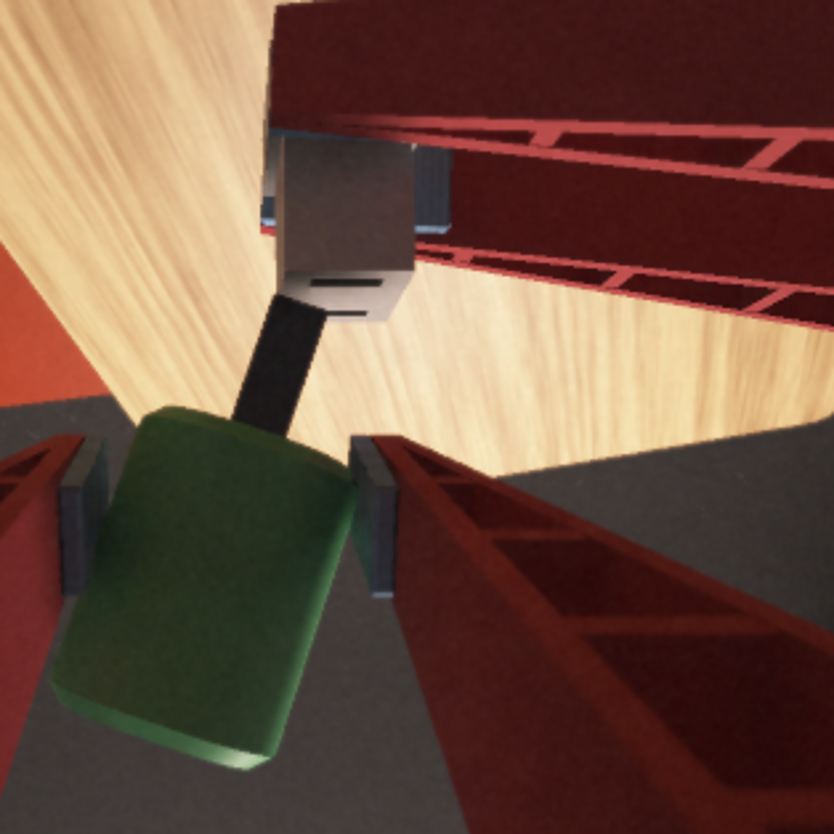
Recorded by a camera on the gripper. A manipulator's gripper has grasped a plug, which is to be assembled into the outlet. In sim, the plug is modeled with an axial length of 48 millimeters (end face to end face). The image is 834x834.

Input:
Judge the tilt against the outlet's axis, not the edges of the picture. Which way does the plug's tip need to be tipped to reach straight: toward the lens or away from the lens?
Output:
Toward the lens, by 3°.
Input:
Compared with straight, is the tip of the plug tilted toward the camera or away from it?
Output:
The tip is tilted 3° away from the camera.
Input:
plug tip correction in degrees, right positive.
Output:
-19
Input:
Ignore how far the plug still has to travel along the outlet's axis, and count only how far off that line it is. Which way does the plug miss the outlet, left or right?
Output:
left
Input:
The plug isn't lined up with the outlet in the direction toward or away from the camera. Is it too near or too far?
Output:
Too far
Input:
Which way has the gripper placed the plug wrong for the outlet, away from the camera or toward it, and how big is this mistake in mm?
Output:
Away from the camera, 3 mm.
